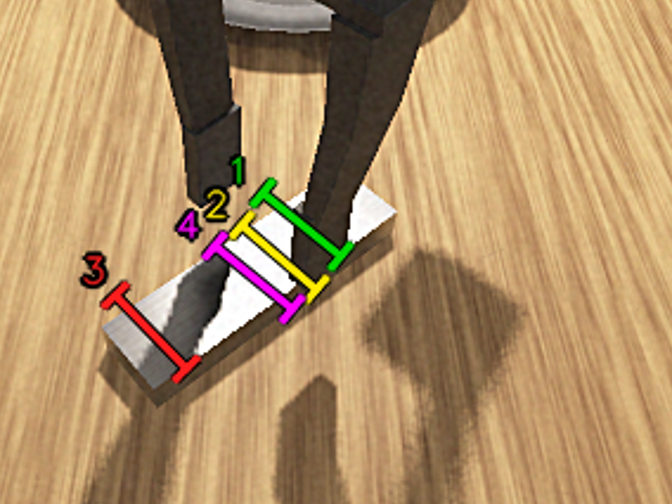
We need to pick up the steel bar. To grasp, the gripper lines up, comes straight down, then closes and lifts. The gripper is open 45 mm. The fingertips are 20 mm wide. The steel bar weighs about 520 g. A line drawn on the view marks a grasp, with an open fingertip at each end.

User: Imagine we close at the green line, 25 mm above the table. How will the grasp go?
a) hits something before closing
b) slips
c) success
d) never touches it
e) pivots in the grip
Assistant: d
